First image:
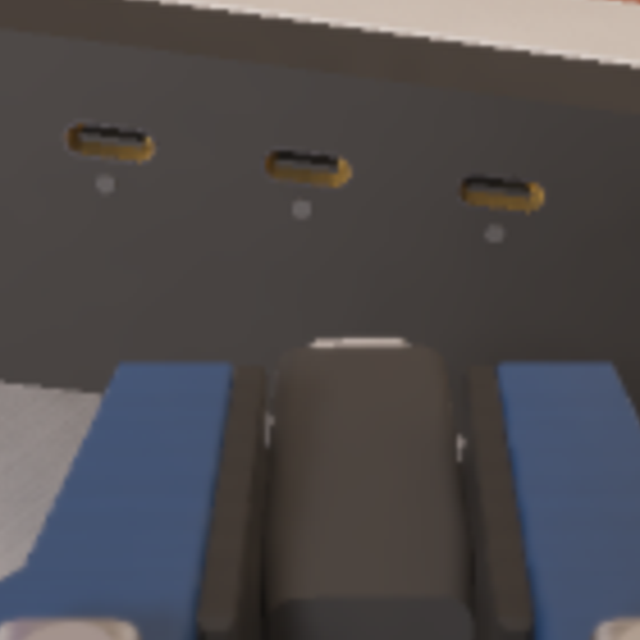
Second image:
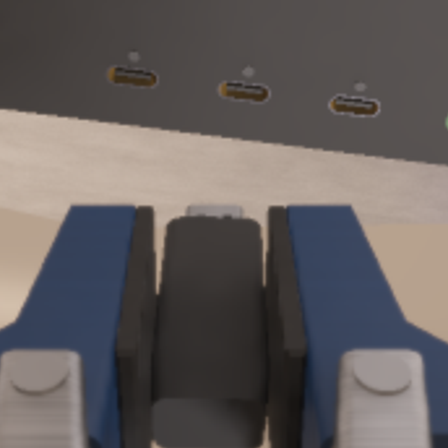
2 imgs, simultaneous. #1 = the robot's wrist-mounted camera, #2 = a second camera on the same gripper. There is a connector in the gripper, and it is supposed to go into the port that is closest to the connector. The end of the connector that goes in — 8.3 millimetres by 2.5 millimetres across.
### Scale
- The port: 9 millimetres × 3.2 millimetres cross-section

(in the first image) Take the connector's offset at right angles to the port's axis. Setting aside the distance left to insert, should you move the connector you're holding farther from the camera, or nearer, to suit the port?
Nearer
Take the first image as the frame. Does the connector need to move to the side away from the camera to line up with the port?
No
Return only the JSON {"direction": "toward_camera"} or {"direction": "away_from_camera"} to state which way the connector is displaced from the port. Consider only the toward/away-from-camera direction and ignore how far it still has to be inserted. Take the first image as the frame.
{"direction": "away_from_camera"}
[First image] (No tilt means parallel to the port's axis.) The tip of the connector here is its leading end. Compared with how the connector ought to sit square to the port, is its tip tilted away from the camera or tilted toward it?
Toward it
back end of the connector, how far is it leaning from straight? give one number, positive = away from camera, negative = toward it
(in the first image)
+3°
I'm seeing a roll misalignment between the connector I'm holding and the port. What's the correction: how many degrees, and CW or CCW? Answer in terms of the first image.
8° CW
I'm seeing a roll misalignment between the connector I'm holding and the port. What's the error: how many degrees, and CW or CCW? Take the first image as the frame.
8° CCW
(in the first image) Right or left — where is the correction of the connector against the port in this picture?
Left
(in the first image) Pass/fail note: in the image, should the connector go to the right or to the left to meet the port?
To the left
